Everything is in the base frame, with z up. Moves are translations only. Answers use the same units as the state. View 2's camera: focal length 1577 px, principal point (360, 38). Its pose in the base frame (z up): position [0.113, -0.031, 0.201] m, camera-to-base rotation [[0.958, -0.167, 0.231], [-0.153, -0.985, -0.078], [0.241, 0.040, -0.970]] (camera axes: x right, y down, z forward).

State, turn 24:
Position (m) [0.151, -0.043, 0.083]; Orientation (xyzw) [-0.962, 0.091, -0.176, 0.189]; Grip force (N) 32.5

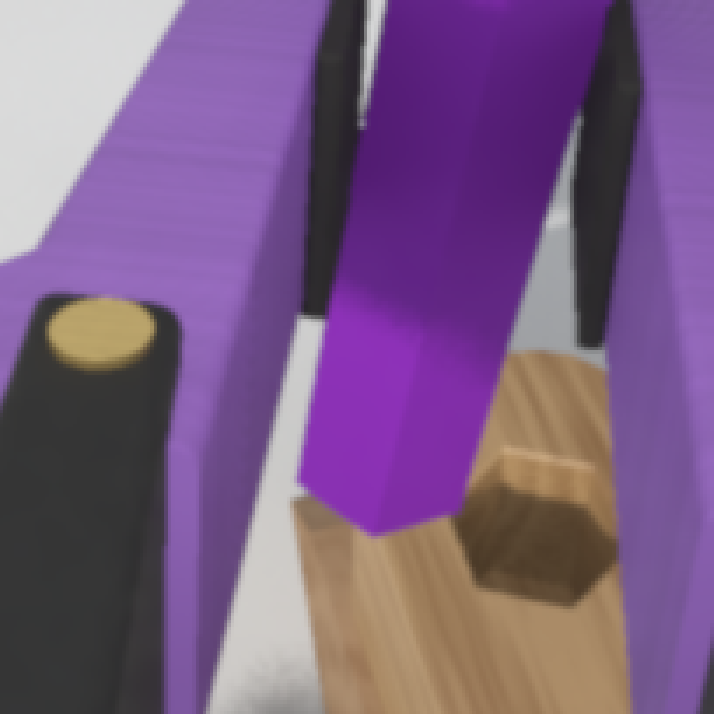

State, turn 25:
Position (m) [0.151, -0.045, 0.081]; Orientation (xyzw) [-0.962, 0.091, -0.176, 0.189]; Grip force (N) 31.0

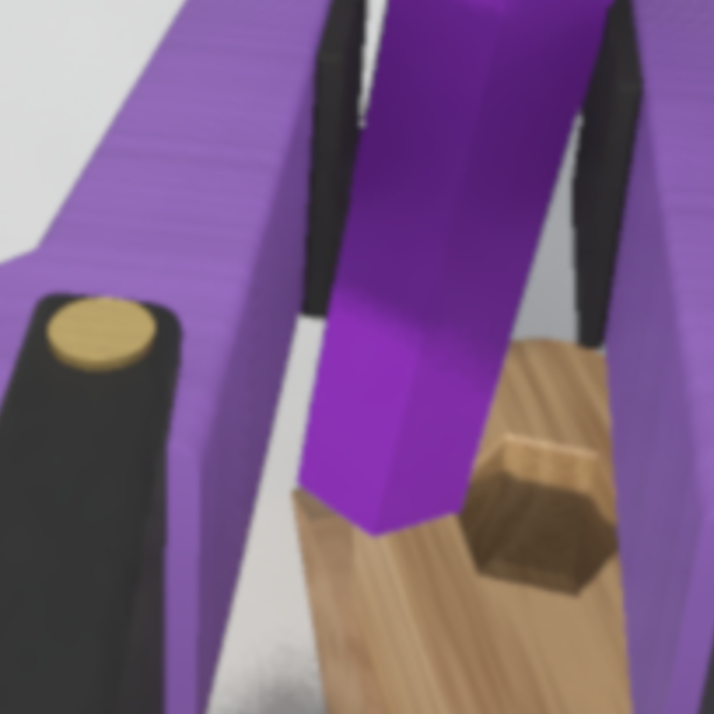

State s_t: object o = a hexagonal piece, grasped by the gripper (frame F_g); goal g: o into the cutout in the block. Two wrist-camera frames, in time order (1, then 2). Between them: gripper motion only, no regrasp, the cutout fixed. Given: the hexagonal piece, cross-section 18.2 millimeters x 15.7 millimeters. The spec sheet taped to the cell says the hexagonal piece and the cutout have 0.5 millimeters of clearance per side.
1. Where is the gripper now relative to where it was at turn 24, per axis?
[0.000, -0.002, -0.002]
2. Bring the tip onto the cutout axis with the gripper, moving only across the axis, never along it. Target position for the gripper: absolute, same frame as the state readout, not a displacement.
[0.168, -0.046, 0.083]
